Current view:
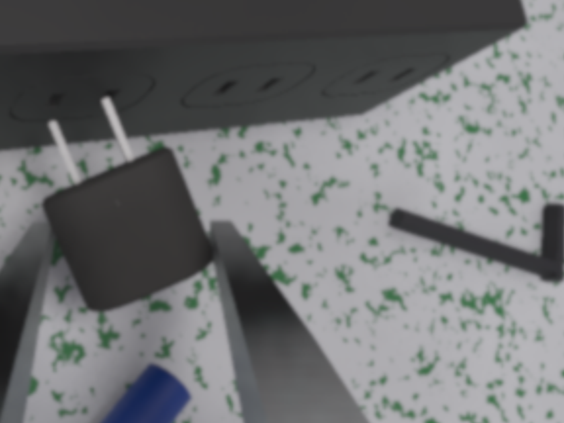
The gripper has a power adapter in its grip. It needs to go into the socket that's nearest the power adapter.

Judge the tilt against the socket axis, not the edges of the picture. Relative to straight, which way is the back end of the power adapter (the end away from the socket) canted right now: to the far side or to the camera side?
Far side
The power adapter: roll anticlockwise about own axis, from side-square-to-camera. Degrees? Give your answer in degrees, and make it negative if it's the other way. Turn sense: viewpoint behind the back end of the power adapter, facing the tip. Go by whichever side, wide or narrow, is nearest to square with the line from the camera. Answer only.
-1
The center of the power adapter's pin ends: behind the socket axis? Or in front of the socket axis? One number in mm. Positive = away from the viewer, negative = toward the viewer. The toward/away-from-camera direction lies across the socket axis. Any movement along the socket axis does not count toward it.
0
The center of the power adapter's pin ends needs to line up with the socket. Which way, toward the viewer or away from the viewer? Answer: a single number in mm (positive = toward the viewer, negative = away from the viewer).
0
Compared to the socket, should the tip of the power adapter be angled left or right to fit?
Right.
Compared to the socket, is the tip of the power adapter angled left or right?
Left.
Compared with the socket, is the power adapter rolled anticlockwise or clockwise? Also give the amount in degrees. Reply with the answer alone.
anticlockwise, 22°
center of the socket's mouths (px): (82, 98)
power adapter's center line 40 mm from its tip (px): (146, 272)
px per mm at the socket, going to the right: 4.5
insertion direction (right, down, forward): [-0.20, -0.97, 0.11]
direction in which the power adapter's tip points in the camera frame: [-0.39, -0.91, -0.15]
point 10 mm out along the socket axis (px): (91, 141)
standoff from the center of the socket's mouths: 2 mm
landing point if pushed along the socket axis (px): (76, 100)
